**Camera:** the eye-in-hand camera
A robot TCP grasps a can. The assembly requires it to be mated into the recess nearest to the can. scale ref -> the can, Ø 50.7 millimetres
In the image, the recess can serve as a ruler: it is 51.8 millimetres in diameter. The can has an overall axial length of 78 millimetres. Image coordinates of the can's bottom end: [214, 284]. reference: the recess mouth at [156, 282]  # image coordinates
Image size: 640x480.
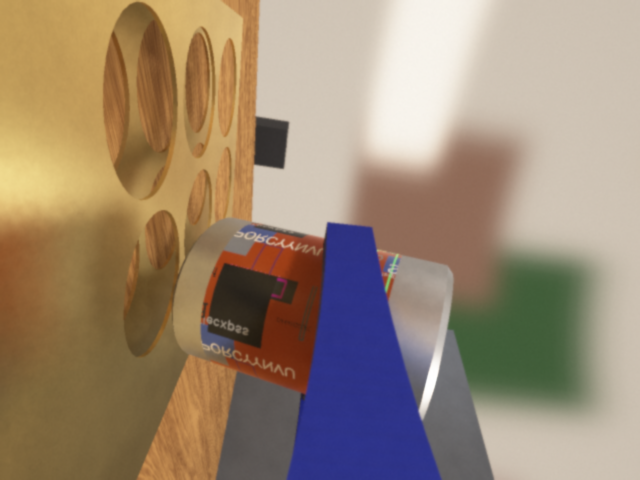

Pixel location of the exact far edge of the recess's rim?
[176, 284]

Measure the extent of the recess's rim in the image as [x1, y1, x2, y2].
[123, 210, 179, 357]

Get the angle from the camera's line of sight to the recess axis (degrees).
72.3°

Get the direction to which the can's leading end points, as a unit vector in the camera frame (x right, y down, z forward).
[-0.94, -0.22, 0.25]

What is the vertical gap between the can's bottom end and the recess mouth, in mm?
20.0 mm

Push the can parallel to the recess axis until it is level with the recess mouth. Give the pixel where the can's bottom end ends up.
[158, 278]

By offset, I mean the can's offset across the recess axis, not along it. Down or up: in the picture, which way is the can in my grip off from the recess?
up

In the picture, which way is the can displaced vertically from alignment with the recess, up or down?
Up

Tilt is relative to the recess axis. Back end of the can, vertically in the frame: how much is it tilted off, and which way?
8.1°, down

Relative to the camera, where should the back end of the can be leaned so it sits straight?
Away from the camera

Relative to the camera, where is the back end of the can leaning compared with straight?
Toward the camera
